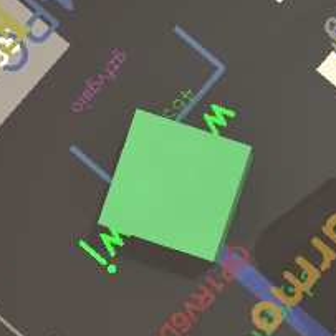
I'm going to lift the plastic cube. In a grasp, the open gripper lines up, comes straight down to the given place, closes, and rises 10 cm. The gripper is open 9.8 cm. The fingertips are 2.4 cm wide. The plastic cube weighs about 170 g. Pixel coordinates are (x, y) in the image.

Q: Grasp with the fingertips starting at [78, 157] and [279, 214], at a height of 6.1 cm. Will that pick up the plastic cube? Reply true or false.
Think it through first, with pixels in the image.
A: Way in: clear.
Between the pads: nothing. They close 0.3 cm short of it.
Answer: false
